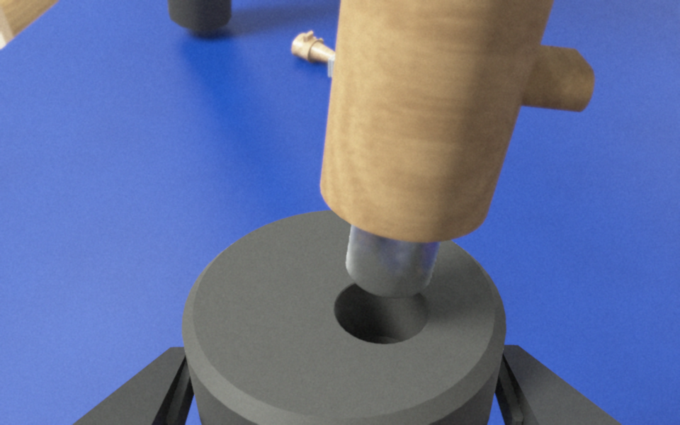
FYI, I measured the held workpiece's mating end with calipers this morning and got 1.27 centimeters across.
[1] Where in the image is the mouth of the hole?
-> [381, 308]
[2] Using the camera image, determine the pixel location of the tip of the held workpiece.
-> [388, 269]
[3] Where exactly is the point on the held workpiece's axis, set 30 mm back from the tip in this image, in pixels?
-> [428, 78]
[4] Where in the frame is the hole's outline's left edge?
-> [335, 305]
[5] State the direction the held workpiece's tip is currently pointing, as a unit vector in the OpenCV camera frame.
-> [-0.11, 0.81, 0.58]
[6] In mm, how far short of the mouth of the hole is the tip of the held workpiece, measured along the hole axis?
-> 7.6 mm
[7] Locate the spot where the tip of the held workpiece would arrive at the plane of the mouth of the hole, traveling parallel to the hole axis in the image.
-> [386, 307]
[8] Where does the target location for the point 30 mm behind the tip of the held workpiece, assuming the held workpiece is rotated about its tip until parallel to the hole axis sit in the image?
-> [397, 76]
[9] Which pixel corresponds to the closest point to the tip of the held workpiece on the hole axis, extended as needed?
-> [383, 270]
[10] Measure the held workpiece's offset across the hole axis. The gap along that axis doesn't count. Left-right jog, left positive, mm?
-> 0.7 mm
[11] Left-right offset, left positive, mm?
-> -0.7 mm
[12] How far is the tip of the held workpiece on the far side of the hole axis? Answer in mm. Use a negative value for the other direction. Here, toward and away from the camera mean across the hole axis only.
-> 0.1
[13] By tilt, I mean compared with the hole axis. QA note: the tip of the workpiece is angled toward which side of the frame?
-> Left
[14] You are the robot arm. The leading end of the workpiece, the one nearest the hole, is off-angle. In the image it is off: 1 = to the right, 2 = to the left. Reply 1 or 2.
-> 2
